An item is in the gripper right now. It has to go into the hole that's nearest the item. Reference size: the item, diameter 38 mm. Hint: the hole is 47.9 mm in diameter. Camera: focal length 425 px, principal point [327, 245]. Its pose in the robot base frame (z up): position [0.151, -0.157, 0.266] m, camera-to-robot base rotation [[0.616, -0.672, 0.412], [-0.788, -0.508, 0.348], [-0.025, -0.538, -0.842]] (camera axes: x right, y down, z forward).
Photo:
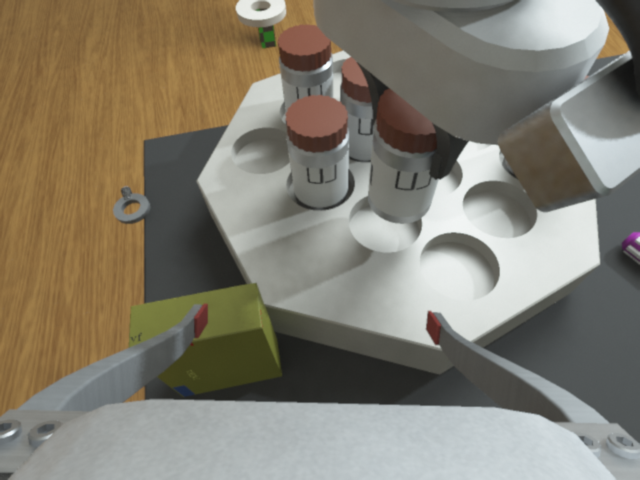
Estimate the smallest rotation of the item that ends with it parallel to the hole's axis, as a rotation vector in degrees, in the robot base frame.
[-1, 1, 0]
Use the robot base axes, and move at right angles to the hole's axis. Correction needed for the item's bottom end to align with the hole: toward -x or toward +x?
-x
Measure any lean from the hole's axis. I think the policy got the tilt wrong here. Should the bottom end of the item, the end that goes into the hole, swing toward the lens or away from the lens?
toward
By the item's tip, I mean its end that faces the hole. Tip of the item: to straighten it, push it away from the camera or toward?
Toward
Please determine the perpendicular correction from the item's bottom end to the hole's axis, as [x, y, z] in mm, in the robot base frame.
[-3.3, 5.3, 0.0]
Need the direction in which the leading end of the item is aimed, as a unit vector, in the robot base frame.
[0.02, 0.02, -1.00]
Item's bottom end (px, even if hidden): [399, 199]
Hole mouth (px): [385, 221]
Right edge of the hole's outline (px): [422, 227]
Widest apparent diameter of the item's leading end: 57 px
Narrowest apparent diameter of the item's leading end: 45 px
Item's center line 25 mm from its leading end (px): [404, 172]
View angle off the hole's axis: 36°
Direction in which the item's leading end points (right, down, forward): [0.03, 0.51, 0.86]
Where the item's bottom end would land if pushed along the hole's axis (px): [394, 221]
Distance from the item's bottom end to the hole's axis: 6.2 mm
